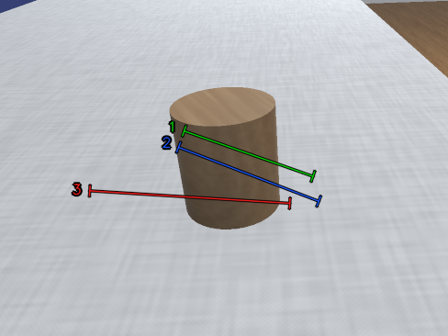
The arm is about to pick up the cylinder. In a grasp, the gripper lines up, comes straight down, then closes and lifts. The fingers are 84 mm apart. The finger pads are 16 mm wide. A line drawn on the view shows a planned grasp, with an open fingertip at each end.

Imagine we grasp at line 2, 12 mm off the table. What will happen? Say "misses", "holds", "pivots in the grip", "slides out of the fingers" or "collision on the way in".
holds
